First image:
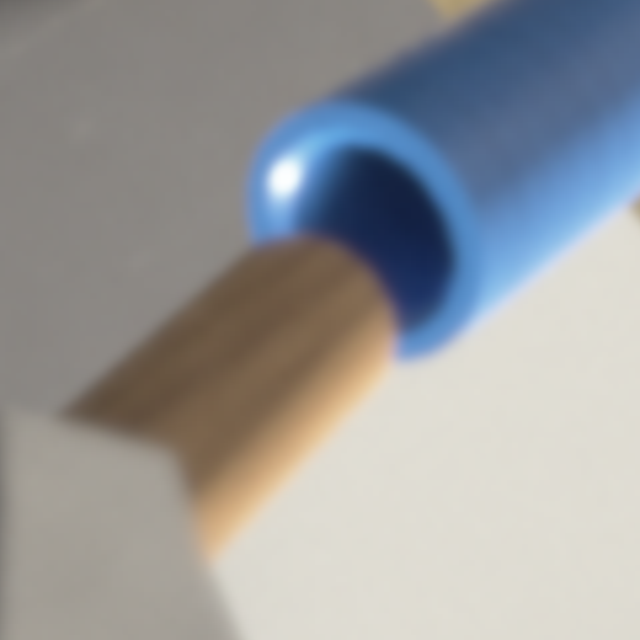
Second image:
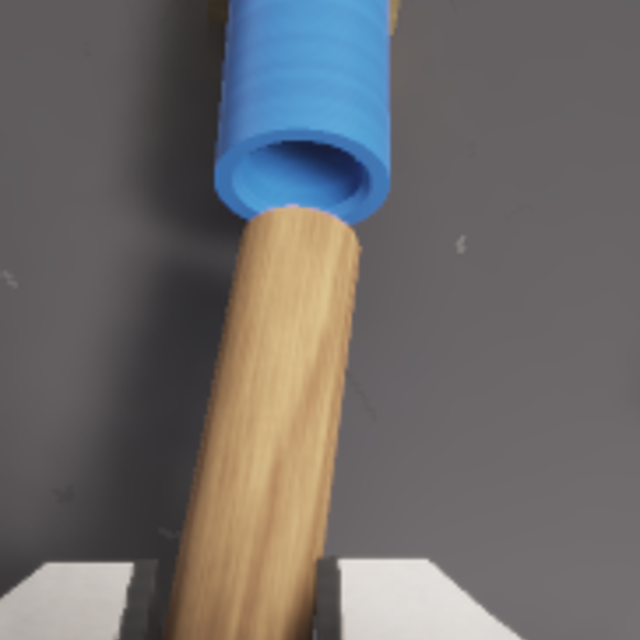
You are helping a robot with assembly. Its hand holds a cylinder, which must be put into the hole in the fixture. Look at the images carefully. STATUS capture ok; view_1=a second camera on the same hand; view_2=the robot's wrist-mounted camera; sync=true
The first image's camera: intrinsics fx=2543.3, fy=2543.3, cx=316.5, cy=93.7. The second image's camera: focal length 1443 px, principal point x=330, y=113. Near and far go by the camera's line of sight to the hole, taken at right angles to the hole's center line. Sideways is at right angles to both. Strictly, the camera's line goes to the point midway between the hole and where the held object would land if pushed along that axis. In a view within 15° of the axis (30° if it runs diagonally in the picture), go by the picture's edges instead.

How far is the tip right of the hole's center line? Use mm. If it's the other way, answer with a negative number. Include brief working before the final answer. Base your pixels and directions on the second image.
Tip at x=300, y=245, hole at x=301, y=183
Gap along the axis ≈ 6.7 mm
Pushed straight in, it lands at x=303, y=168
Its miss has a component of 1.4 px right
Scale that way ≈ 13.63 px/mm
Offset = 1.4 / 13.63 = 0.1 mm
Answer: +0.1
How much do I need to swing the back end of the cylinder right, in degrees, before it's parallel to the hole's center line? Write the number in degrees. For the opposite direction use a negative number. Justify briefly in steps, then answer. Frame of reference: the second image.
Tip at x=300, y=245
20 mm back along its center line: x=259, y=500
If it were straight, that would be at x=289, y=518
The difference has a component of 30.1 px left
At about 16.45 px/mm, that's 30.1 / 16.45 = 1.8 mm
Its back end leans asin(1.8 / 20) = 5° that way, so its tip points right
Answer: +5
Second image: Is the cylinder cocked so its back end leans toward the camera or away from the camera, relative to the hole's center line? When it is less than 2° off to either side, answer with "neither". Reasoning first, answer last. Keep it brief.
If it were straight, the cylinder would be seen about 57° from end-on
It's seen about 51° from end-on
Its back end leans 57 - 51 = 6° toward the camera, so its tip points away from the camera
Answer: Toward
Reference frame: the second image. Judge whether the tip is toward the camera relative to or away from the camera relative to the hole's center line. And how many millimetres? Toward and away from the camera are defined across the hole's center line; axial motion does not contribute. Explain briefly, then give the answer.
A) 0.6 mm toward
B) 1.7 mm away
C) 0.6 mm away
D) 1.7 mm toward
The second image: tip at x=300, y=245, hole at x=301, y=183
The first image: tip at x=308, y=320, hole at x=362, y=235
Let g be the gap along the axis, d the offset away from the second image's camera, and s the offset to the right in the second image
s ≈ 0.1 mm
In the second image it looks 4.4 mm out along the axis: 0.81 g + 0.59 d = 4.4
In the first image it looks 1.7 mm across the axis (down is positive): -0.97 d + 0.22 s = 1.7
Solving: g = 6.7 mm, d = -1.7 mm
Answer: D
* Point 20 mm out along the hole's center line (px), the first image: x=99, y=419
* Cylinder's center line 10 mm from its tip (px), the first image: x=204, y=421
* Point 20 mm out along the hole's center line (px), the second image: x=291, y=431
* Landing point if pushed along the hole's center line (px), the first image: x=387, y=263
